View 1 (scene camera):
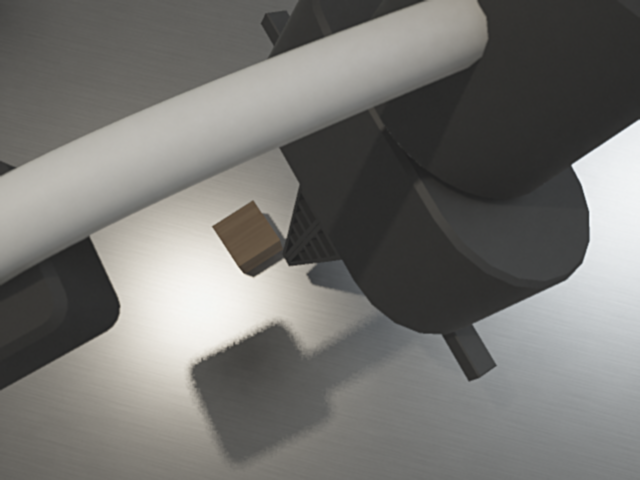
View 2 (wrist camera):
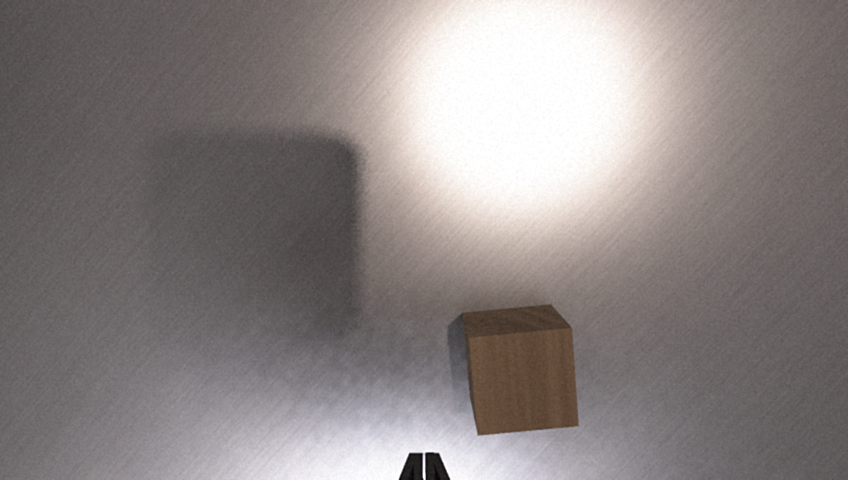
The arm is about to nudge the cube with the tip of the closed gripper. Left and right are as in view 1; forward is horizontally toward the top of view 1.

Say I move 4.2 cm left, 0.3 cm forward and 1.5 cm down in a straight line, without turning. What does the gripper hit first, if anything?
The cube
